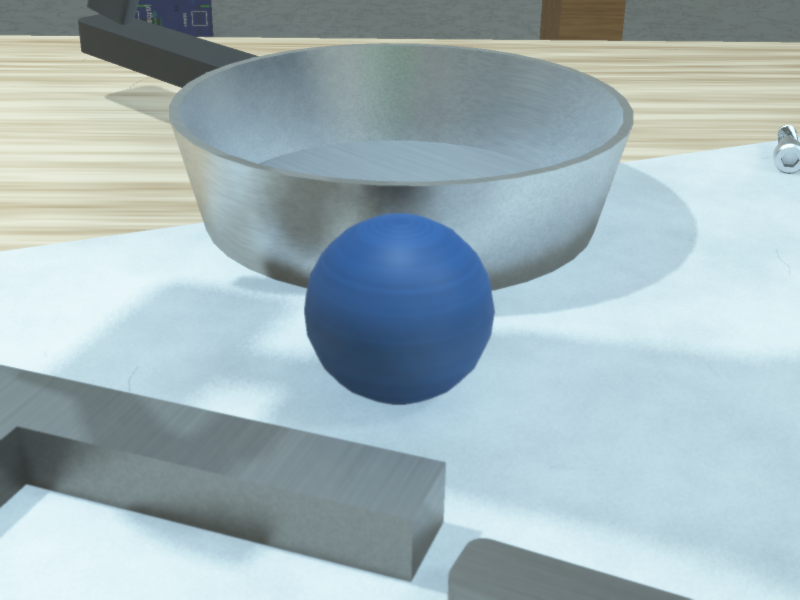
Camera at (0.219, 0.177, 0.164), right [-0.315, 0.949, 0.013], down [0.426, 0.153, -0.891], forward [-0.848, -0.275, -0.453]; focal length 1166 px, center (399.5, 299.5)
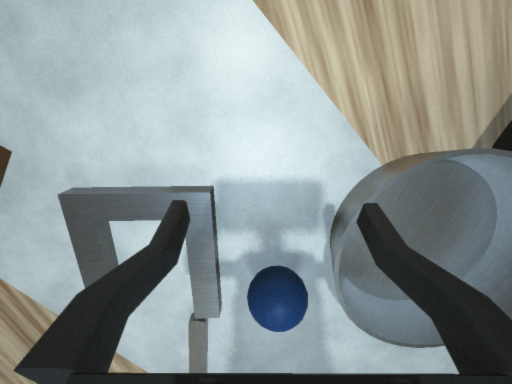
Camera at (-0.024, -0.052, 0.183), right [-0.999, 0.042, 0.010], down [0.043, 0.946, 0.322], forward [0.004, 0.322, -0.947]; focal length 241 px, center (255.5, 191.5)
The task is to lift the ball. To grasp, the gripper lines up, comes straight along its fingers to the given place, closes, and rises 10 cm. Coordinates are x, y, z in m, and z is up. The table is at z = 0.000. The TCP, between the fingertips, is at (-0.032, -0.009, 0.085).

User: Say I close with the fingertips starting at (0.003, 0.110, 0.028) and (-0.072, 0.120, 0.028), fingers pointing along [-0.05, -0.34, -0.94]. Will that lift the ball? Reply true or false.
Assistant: false
